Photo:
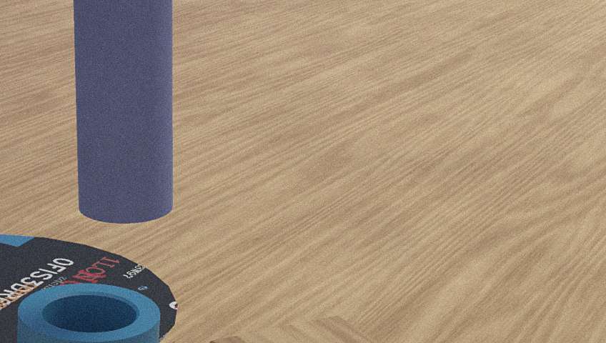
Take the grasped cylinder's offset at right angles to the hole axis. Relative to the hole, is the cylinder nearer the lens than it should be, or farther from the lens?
Farther
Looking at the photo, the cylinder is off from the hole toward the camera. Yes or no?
No
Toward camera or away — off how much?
1 mm away from the camera.
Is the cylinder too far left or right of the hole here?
right
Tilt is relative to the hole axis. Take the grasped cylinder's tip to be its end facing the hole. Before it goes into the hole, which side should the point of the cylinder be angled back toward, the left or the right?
It should be angled back toward the left.
